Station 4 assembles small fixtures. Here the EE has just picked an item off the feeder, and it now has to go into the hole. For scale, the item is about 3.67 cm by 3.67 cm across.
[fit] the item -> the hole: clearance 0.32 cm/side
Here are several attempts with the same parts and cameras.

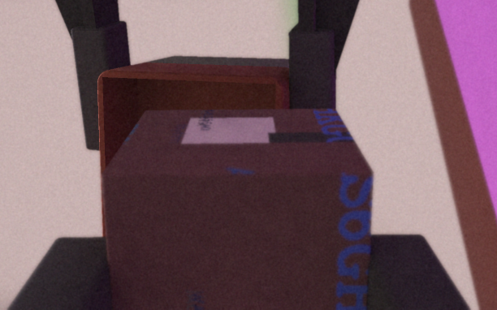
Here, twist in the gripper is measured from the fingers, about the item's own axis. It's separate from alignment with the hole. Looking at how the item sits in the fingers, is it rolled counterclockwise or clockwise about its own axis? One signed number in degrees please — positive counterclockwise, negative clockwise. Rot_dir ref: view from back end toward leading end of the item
0

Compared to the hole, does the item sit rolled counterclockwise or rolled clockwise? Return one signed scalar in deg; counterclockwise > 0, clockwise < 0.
0

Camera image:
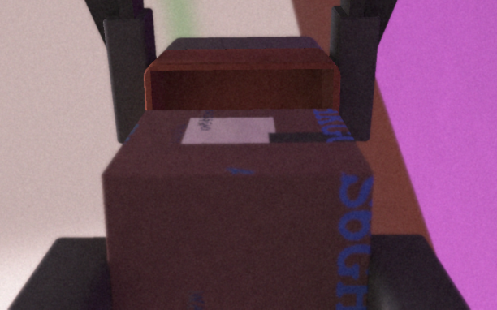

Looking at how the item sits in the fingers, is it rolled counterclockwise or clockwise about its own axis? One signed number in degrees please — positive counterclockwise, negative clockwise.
0

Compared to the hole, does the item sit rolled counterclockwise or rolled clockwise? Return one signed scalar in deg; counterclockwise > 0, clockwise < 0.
0

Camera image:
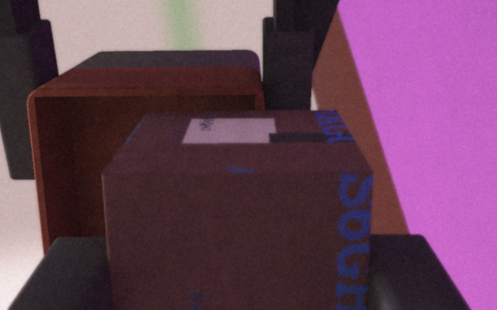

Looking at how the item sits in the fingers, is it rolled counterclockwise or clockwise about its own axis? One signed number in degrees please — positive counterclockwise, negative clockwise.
0

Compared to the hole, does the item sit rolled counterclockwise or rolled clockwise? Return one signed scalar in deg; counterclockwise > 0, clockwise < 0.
0

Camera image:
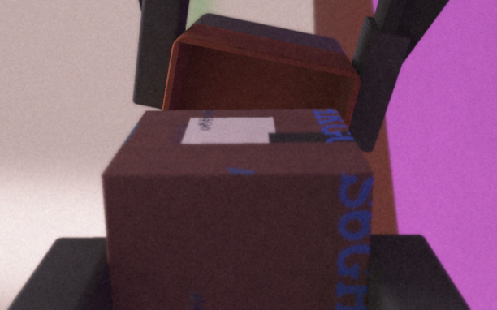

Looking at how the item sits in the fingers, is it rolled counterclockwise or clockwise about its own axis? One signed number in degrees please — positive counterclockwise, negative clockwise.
0

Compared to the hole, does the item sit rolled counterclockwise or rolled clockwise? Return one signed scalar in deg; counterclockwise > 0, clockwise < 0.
12
